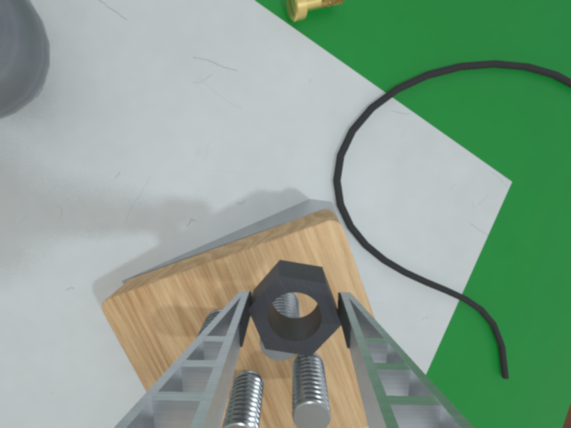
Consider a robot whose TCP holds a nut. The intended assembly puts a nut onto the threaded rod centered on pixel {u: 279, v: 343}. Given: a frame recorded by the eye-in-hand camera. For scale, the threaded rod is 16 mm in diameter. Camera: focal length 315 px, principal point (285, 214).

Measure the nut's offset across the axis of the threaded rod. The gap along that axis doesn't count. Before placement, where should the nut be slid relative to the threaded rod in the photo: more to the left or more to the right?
It should be slid more to the left.
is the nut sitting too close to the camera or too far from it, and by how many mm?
too close to the camera, 21.9 mm
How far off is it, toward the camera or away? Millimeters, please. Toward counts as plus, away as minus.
+21.9 mm
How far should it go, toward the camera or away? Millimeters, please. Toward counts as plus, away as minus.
-21.9 mm
